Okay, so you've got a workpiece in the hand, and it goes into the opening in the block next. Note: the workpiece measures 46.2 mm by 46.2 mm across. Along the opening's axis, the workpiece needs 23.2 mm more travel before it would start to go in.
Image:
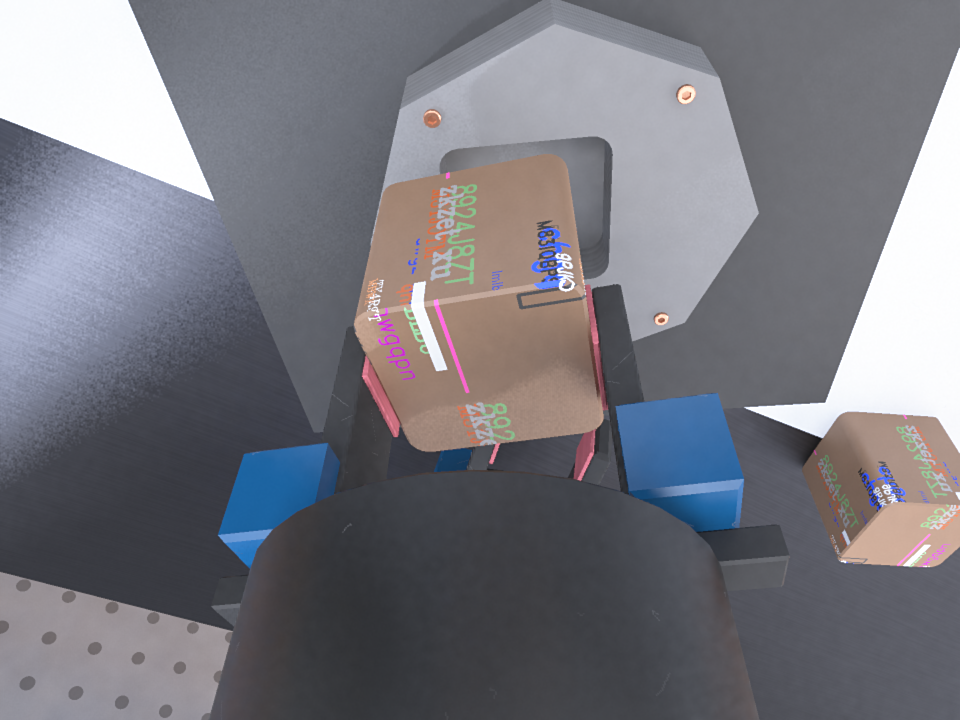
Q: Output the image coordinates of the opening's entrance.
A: (528, 218)
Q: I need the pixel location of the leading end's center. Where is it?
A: (488, 244)
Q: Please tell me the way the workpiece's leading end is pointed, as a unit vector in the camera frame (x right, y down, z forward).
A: [0.02, -0.72, 0.70]
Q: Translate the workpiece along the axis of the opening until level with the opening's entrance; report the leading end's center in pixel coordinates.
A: (489, 198)
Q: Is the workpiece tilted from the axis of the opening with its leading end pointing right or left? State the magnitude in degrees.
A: Right, 0.3°
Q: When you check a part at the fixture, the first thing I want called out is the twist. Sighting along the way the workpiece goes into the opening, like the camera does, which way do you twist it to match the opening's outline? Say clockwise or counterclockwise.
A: clockwise
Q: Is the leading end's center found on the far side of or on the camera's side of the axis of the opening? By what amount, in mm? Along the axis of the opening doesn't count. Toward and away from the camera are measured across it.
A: Camera's side, 7 mm
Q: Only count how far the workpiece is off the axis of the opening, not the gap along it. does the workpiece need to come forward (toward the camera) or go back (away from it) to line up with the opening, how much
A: back, 7 mm
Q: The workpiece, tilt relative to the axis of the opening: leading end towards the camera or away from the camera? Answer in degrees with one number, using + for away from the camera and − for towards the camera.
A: -1.5
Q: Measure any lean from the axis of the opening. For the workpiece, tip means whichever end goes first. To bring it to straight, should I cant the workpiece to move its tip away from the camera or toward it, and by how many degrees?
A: Tip away from the camera, 1.5°
